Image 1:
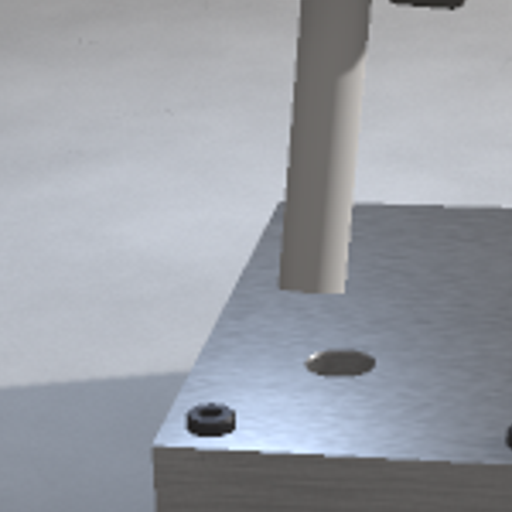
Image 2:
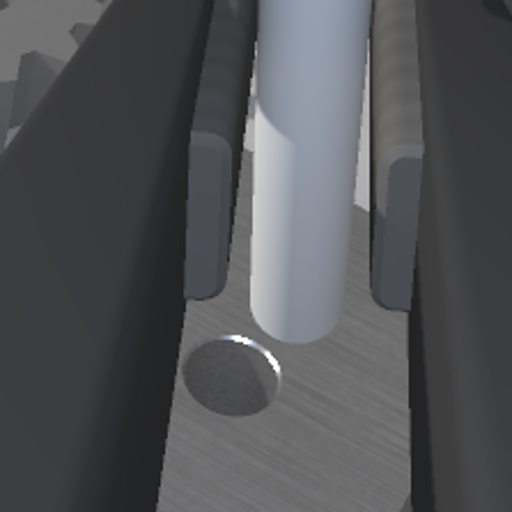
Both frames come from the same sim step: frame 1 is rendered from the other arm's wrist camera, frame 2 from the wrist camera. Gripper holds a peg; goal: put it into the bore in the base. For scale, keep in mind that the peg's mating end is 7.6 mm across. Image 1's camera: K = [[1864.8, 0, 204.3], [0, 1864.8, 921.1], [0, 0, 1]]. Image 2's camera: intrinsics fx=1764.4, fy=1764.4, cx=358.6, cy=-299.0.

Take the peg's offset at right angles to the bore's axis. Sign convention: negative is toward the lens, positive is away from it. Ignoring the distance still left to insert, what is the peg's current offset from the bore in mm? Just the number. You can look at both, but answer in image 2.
0.8
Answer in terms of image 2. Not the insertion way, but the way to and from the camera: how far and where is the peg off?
0.8 mm too far from the camera
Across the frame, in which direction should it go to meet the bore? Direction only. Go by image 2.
left
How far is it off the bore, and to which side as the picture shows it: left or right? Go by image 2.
3.5 mm to the right
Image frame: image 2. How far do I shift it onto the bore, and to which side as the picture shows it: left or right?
3.5 mm to the left
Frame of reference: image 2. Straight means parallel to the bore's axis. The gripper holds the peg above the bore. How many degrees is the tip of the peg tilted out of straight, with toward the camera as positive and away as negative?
-15°
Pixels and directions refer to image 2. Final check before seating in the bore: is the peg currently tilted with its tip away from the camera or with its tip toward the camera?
It is tilted with its tip 15° away from the camera.
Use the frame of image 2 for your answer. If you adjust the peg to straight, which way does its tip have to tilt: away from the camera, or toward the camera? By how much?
Toward the camera, 15 degrees
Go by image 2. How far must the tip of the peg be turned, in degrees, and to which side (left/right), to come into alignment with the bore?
7 degrees, left
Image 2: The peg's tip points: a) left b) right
b
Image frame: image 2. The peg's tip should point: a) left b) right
a
